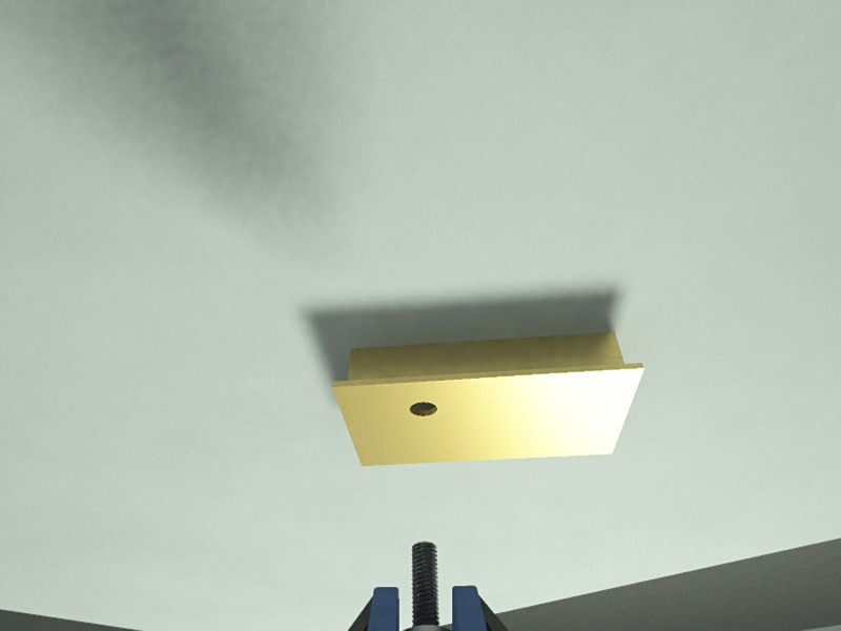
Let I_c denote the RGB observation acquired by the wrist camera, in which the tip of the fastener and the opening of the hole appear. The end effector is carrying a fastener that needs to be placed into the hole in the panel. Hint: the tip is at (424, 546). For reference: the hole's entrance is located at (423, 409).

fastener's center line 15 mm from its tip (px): (425, 615)
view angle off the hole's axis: 59 degrees
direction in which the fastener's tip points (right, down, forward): [-0.02, -0.67, 0.74]

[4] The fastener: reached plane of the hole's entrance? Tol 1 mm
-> no
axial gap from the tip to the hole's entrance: 34.0 mm
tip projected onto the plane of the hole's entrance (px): (422, 417)
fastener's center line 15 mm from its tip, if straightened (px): (425, 618)

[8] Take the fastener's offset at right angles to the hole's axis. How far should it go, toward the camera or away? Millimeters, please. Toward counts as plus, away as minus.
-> +4.2 mm

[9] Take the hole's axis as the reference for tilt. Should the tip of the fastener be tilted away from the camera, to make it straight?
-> No

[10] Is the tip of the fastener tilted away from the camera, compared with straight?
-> Yes
